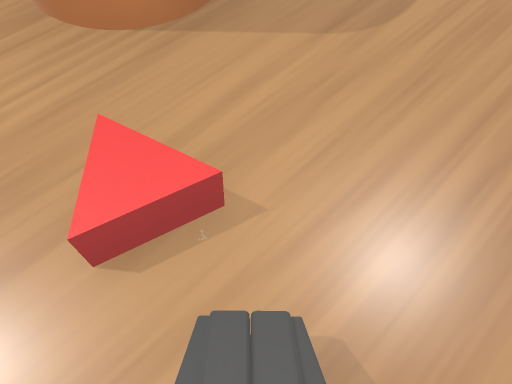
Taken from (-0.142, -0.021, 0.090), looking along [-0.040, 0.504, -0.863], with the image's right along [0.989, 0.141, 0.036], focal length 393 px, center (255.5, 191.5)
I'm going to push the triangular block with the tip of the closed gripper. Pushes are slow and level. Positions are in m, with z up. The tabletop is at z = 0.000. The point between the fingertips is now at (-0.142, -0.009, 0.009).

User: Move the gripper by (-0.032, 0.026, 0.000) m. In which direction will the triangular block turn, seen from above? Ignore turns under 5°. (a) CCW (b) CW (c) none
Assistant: b
